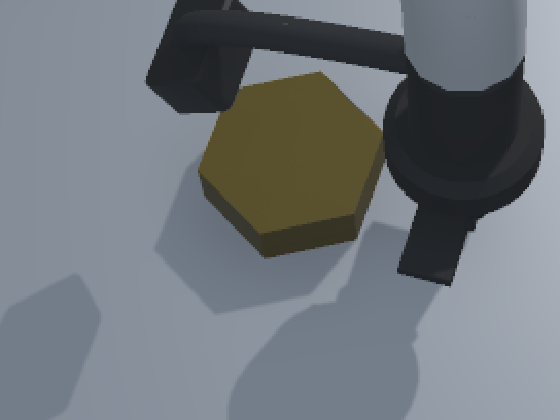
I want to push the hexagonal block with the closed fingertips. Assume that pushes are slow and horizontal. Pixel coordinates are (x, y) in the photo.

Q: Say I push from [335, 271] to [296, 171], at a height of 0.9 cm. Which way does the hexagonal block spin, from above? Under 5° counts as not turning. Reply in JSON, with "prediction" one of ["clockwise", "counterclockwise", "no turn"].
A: {"prediction": "no turn"}
